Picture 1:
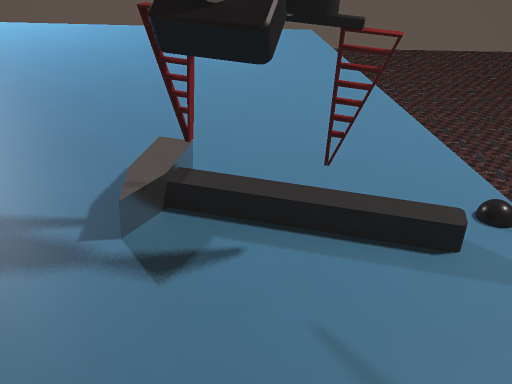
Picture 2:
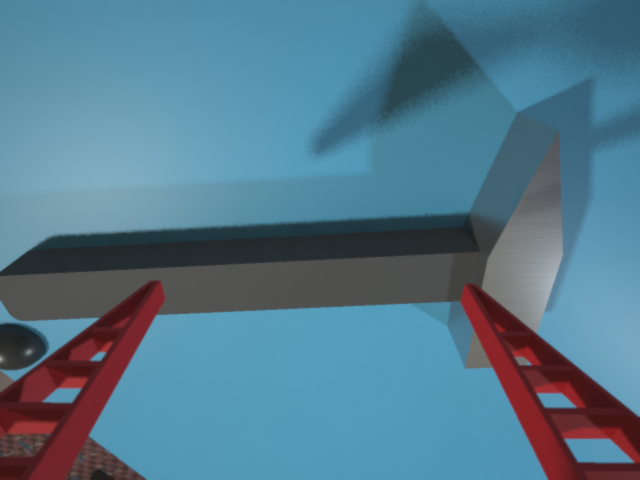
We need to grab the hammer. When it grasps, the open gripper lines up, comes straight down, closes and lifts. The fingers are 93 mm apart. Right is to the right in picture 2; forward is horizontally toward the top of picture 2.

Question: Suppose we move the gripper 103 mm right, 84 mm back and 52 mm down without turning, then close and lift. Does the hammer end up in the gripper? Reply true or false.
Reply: false

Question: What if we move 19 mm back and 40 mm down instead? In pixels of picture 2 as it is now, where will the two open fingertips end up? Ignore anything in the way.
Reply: (207, 267) and (422, 270)

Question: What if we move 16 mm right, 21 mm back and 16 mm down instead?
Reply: (234, 307) and (479, 310)
